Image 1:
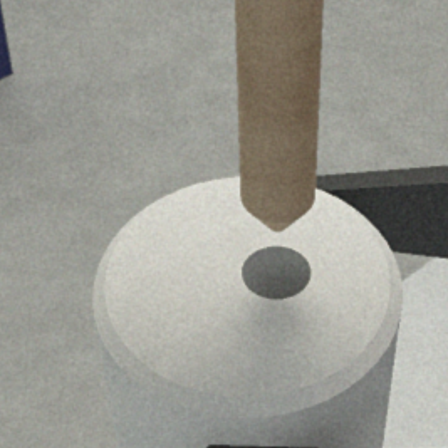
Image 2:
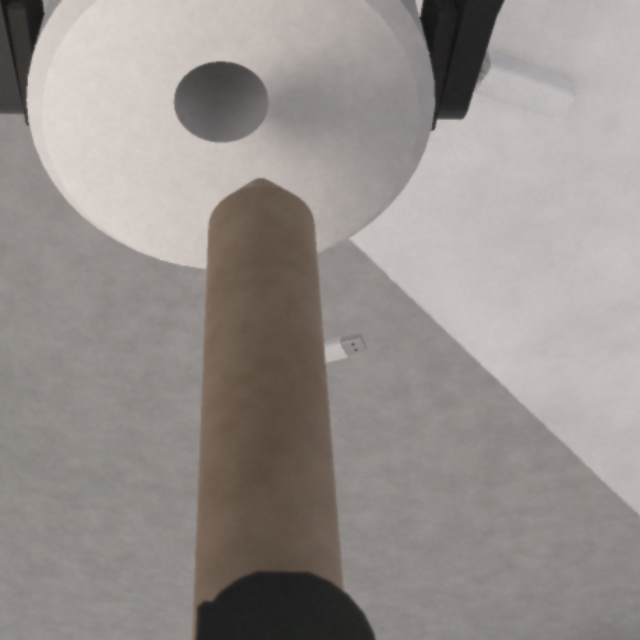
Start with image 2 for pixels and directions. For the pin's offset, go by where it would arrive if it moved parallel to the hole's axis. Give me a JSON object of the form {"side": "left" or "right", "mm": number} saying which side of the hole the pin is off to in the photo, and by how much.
{"side": "right", "mm": 4}

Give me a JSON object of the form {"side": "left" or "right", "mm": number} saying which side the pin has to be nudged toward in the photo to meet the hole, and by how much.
{"side": "left", "mm": 4}

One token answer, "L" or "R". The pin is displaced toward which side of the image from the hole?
R
